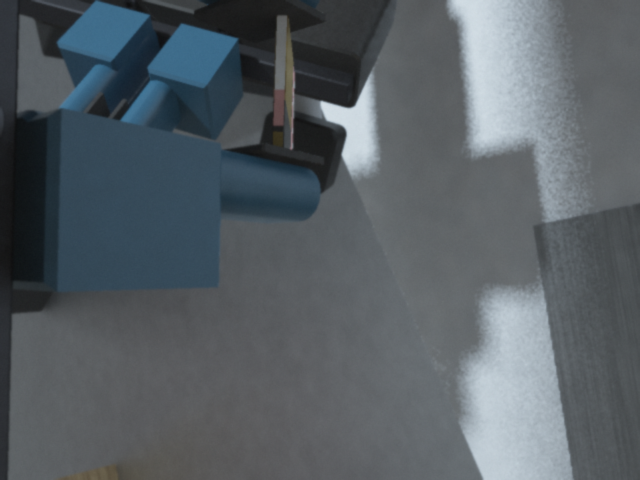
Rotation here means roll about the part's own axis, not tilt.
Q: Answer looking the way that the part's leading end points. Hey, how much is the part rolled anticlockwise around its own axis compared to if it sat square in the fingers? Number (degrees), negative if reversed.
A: -1

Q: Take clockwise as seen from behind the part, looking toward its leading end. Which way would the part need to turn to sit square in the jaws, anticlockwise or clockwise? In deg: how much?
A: anticlockwise, 1°

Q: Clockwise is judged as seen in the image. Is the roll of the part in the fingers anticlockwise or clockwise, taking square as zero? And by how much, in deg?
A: clockwise, 1°
